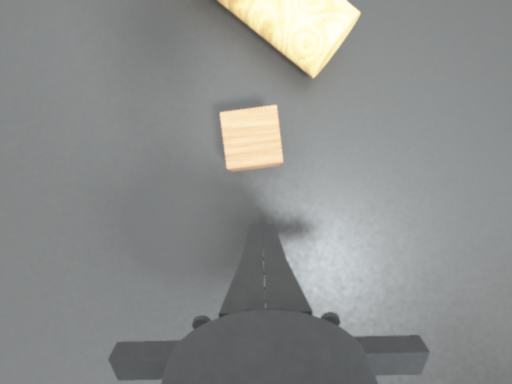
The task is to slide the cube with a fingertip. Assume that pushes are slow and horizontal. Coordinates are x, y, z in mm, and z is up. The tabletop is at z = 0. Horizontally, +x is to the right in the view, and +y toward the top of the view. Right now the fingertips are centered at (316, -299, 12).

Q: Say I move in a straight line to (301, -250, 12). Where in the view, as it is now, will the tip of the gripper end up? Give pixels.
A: (234, 144)

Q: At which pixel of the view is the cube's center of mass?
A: (252, 141)

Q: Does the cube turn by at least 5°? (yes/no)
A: yes
